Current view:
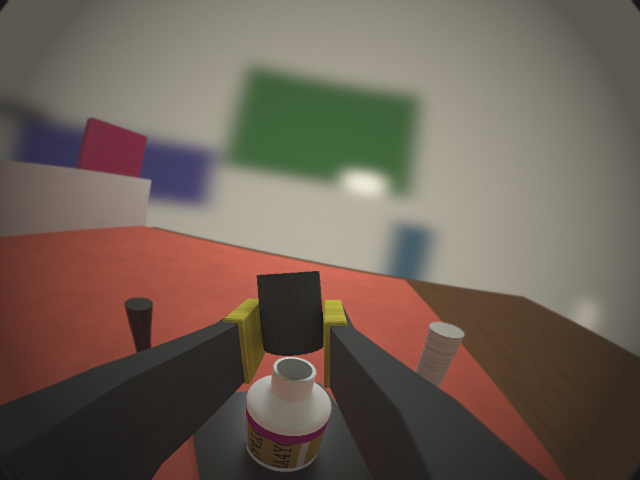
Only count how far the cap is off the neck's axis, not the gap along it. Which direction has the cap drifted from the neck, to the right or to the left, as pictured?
It has drifted to the left.

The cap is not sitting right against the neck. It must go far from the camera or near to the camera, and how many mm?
Far from the camera, by 3.6 mm.

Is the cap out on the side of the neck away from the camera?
No

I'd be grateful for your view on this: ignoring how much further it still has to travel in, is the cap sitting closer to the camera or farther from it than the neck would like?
closer

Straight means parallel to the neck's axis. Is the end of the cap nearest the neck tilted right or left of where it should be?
right

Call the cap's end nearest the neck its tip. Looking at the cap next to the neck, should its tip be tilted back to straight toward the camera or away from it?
Its tip should be tilted back away from the camera.

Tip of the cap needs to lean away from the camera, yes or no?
Yes

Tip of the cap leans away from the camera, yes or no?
No
